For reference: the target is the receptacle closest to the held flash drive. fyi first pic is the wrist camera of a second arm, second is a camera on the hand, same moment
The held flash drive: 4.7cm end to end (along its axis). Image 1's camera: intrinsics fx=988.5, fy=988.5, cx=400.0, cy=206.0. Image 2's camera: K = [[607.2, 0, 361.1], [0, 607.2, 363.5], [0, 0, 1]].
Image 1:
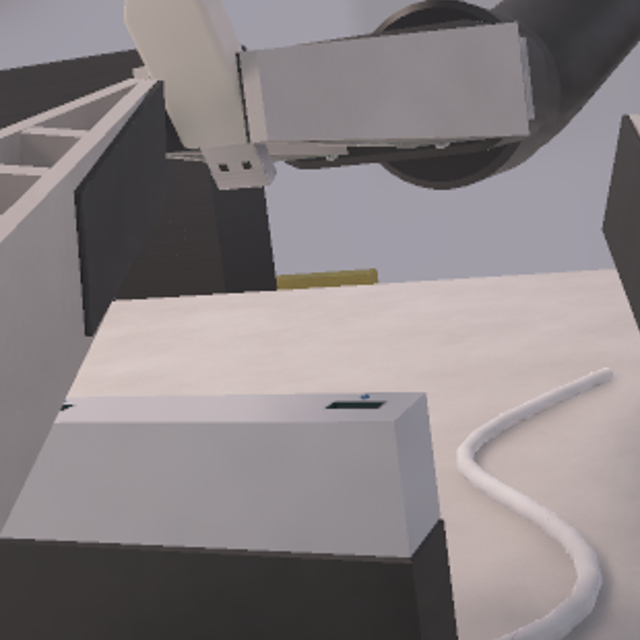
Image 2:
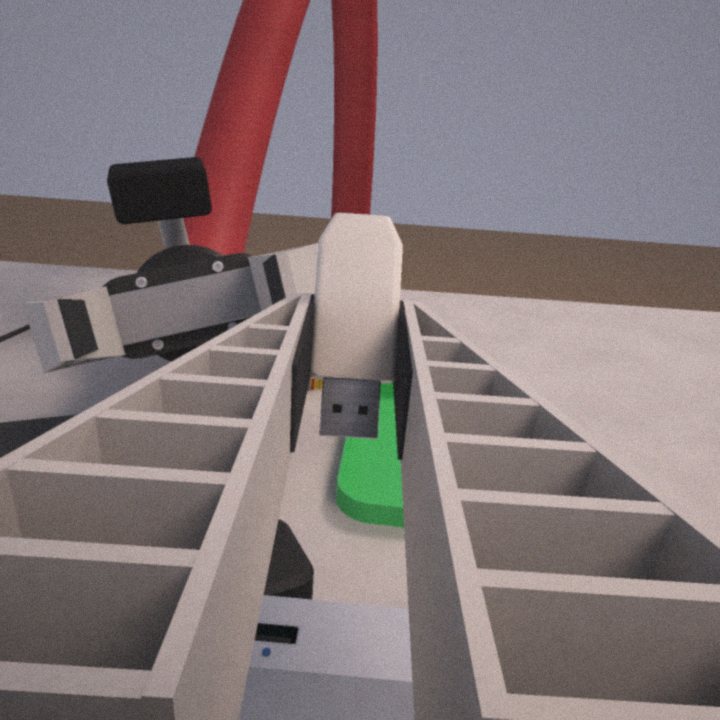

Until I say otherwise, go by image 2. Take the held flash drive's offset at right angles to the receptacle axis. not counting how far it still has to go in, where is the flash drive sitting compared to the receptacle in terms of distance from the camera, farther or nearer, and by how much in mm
farther, 6.1 mm
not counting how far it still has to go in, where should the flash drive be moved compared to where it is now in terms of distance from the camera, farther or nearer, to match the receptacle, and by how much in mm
nearer, 6.1 mm
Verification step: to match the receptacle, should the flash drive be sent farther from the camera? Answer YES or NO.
NO
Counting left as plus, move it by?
15.1 mm
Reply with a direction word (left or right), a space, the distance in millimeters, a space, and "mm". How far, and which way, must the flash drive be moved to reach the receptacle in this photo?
left 15.1 mm
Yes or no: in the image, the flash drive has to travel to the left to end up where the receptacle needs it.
Yes
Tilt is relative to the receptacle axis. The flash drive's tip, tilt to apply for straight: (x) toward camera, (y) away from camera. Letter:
y
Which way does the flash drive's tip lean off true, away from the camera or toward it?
Toward
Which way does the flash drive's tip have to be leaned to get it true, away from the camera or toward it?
Away
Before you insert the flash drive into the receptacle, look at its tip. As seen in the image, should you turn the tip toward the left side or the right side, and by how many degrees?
The right side, 2 degrees
